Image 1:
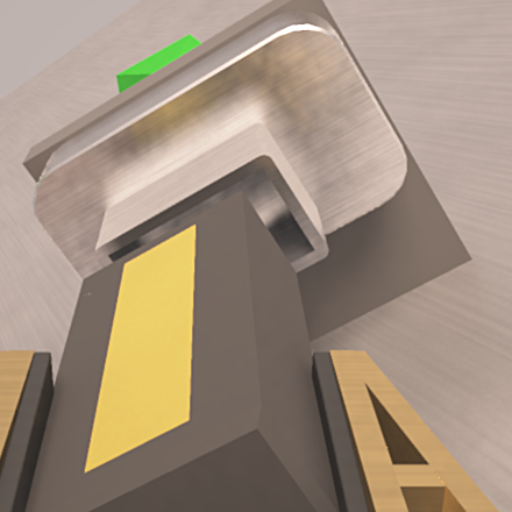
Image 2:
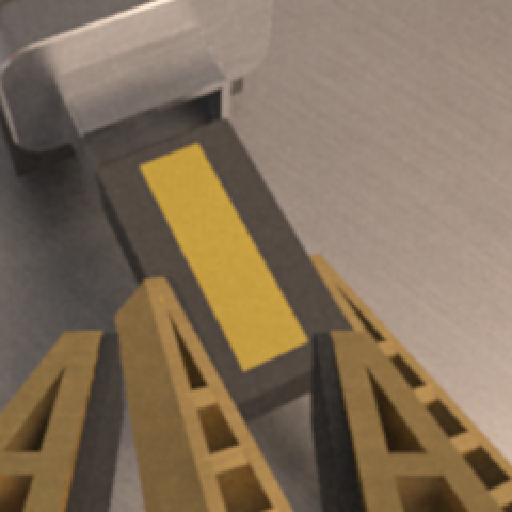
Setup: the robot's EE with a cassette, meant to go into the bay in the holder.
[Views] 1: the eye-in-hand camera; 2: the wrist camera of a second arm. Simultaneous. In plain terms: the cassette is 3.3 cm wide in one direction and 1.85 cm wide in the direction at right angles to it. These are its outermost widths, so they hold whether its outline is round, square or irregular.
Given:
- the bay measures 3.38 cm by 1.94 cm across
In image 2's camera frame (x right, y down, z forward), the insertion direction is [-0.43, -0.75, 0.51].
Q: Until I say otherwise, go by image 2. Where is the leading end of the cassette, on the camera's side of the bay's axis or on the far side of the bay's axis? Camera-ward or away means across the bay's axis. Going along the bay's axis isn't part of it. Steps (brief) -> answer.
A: Image 2: tip at [161, 159], bay at [159, 134]
Image 1: tip at [189, 271], bay at [210, 252]
Let g be the gap along the axis, d the offset away from image 2's camera, and s the offset to the right in image 2
s ≈ -2.5 mm
In image 2 it looks 5.5 mm out along the axis: 0.85 g + 0.52 d = 5.5
In image 1 it looks -3.9 mm across the axis (right is positive): 0.7 d + 0.72 s = -3.9
Solving: g = 8.3 mm, d = -3.0 mm
So: Camera's side
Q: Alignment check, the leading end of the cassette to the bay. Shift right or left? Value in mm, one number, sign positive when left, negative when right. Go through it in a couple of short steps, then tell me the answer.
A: Tip at [161, 159], bay at [159, 134]
Gap along the axis ≈ 8.4 mm
Pushed straight in, it lands at [147, 133]
Its miss has a component of 10.2 px left
Scale that way ≈ 4.11 px/mm
Offset = 10.2 / 4.11 = 2.5 mm
So: -2.5
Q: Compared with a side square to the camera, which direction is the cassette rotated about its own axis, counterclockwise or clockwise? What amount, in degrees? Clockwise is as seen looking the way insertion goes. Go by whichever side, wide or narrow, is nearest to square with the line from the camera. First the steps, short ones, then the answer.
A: Across its tip, its midline runs from [102, 182] to [218, 137]
Square to the camera, that would run from [105, 189] to [217, 130]
So it's rolled about 13° clockwise
So: 13° clockwise
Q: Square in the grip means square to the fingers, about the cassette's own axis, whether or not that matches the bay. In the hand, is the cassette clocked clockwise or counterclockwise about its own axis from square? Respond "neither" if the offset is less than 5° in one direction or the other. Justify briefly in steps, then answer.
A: Across its tip, its midline runs from [102, 182] to [218, 137]
Square in the fingers, that would run from [108, 161] to [209, 158]
So it's rolled about 32° counterclockwise
So: Counterclockwise
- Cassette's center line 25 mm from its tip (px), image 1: [185, 349]
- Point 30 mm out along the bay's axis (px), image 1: [211, 339]
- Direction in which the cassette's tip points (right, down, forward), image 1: [0.03, -0.35, 0.93]
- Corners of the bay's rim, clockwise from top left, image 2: [91, 136], [222, 87], [221, 132], [99, 180]
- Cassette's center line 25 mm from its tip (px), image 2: [206, 244]
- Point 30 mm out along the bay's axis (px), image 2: [212, 232]
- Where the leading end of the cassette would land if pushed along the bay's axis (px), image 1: [190, 250]
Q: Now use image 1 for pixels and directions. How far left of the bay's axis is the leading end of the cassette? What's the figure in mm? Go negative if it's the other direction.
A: 3.9
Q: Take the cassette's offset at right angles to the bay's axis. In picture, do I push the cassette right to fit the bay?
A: Yes
